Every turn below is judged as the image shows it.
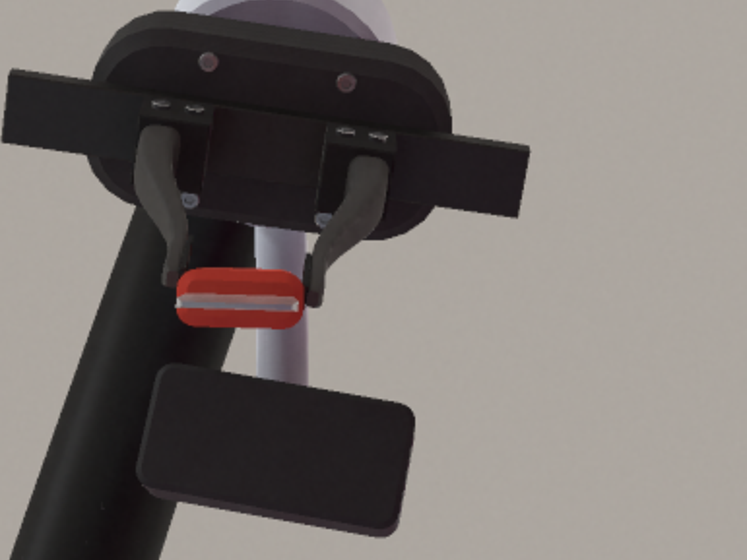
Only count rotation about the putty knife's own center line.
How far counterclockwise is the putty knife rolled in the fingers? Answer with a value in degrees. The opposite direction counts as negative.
6
